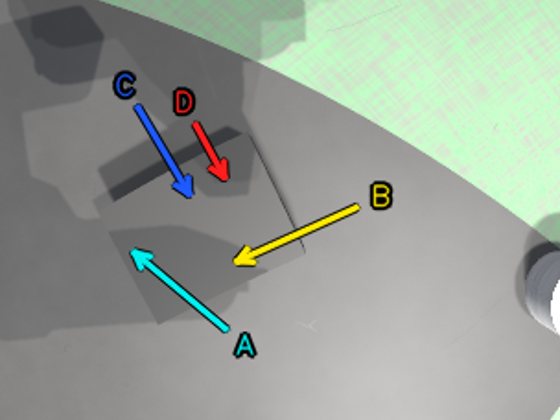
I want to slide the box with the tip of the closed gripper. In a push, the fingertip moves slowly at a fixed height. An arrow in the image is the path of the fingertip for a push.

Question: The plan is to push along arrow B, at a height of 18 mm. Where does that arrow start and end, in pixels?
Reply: From (356, 207) to (237, 261)

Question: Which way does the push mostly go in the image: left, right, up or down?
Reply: left

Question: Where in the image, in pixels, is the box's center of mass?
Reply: (204, 227)

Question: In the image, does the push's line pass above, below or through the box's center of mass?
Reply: Below it

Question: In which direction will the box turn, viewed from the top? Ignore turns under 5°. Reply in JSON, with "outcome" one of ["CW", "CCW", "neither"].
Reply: {"outcome": "CW"}
